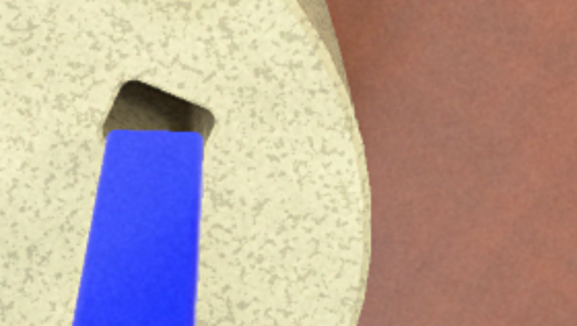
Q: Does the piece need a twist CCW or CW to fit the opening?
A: It needs a 24° twist CW.
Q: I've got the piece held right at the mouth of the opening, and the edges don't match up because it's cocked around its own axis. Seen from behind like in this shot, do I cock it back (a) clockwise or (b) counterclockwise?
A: a
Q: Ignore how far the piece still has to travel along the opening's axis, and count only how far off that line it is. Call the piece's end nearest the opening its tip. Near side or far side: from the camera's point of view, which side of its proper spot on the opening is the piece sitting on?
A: Near side
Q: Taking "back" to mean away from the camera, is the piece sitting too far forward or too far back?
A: too far forward
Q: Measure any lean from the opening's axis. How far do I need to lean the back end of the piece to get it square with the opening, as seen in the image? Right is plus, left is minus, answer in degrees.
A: 2°
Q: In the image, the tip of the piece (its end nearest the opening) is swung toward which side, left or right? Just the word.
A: right
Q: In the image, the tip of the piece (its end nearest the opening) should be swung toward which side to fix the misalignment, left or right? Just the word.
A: left
